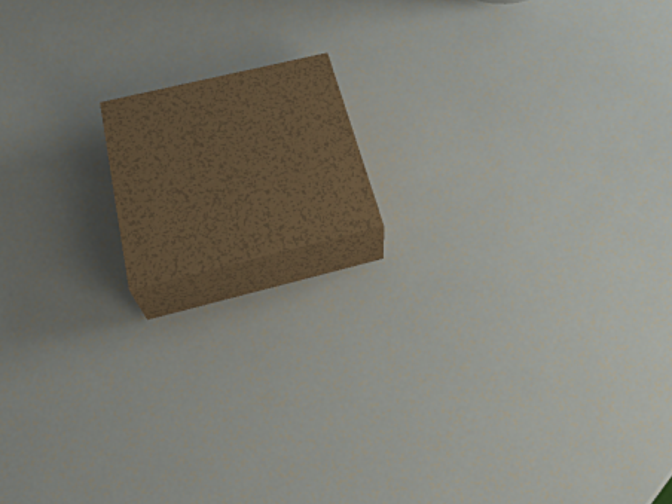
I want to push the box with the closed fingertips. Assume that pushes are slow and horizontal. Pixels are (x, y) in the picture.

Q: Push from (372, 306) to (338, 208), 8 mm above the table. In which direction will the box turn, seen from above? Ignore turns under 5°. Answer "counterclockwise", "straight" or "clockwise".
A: counterclockwise
